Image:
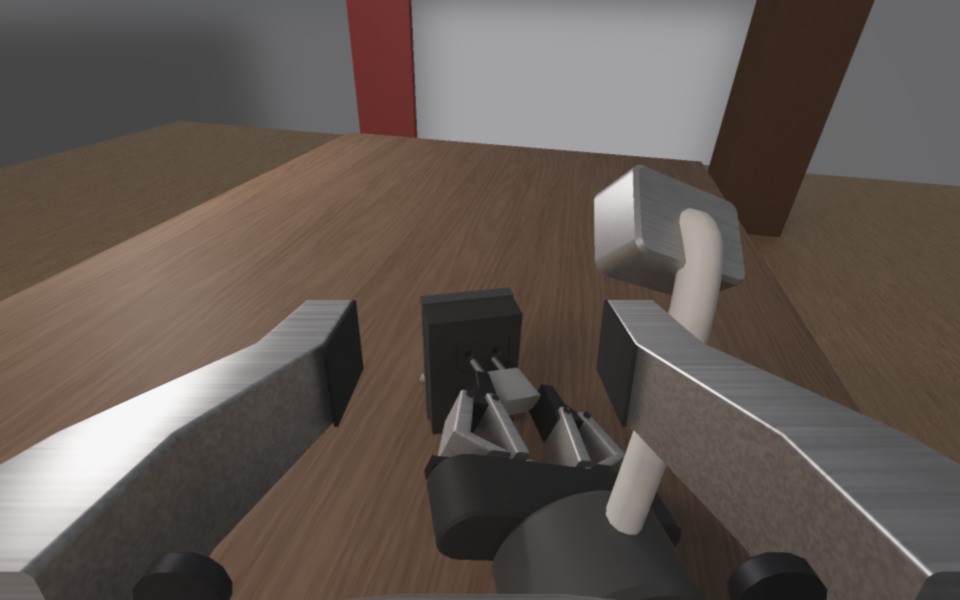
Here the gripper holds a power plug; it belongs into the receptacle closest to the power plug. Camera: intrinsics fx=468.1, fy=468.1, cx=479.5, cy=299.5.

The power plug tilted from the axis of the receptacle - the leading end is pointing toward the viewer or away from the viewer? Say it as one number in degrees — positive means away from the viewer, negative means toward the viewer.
-18
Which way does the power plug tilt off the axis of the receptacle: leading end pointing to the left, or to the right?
Left
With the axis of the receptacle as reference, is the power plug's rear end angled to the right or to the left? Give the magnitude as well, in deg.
15° right
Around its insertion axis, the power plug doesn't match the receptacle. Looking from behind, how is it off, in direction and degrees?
Clockwise by 23°
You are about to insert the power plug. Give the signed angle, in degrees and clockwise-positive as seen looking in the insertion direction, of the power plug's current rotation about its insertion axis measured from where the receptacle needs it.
+23°
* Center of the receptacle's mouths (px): (483, 352)
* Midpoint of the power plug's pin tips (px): (483, 359)
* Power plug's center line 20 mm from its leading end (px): (500, 381)
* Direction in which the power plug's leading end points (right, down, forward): [-0.53, -0.62, 0.58]
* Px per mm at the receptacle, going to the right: 1.5
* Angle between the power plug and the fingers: 24°
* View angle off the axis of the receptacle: 41°
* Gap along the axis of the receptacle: 7 mm
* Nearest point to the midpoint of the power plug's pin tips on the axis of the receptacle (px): (485, 359)
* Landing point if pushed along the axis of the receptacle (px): (480, 353)
